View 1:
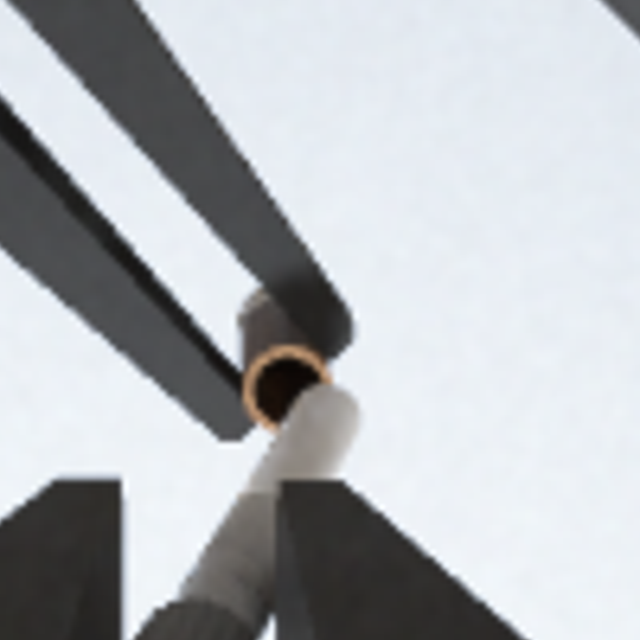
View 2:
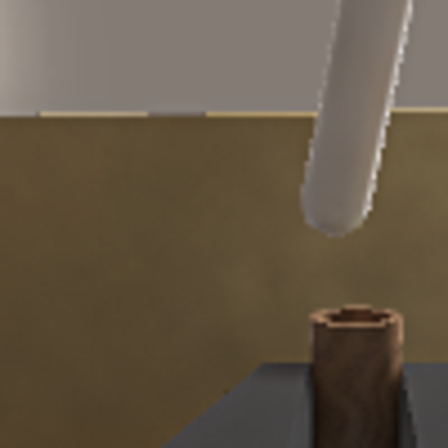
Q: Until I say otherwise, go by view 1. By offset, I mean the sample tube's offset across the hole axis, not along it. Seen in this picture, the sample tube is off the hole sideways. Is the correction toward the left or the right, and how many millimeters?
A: Toward the left, 4.8 mm
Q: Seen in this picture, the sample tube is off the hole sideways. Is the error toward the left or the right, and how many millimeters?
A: Toward the right, 4.8 mm
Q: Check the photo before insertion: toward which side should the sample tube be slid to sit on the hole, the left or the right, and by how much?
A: The left, 4.8 mm
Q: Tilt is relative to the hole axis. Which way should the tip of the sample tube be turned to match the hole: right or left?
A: Left
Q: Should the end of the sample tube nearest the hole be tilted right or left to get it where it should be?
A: left
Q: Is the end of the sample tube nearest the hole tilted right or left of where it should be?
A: right
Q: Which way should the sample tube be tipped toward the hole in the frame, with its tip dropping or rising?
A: dropping
